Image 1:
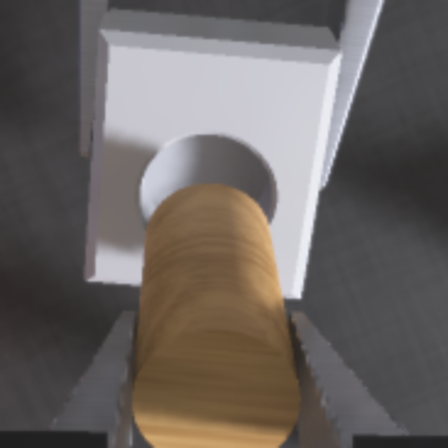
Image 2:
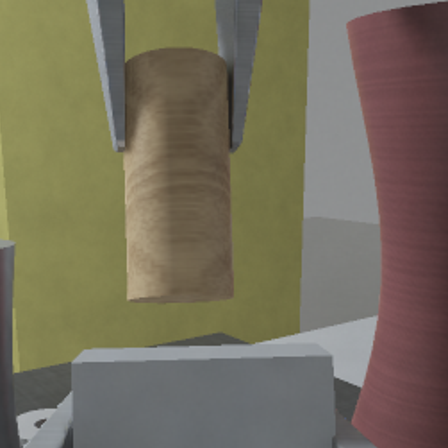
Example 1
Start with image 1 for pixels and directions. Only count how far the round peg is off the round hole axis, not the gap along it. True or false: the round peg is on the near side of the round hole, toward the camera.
False

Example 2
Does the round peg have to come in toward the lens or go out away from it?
in

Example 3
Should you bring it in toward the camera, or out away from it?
In toward the camera
